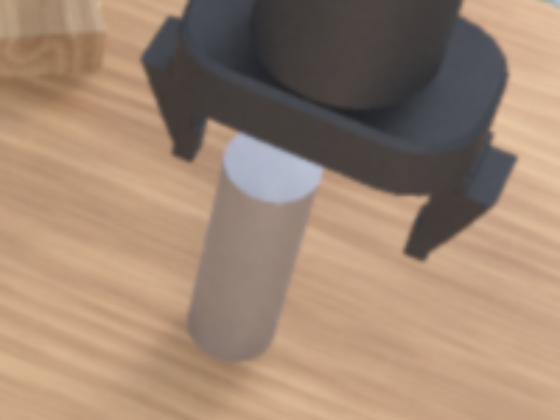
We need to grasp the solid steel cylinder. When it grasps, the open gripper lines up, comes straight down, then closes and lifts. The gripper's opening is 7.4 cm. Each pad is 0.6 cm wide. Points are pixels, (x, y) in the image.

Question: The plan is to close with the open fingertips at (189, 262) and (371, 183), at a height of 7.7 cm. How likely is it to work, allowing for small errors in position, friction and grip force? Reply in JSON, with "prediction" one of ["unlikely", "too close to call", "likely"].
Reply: {"prediction": "too close to call"}
